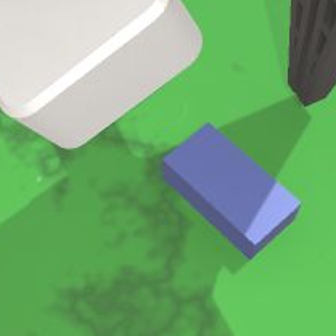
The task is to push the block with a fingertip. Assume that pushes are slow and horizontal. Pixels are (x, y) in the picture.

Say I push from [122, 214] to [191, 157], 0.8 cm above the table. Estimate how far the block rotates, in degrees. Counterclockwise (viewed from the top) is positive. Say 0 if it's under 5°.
-29
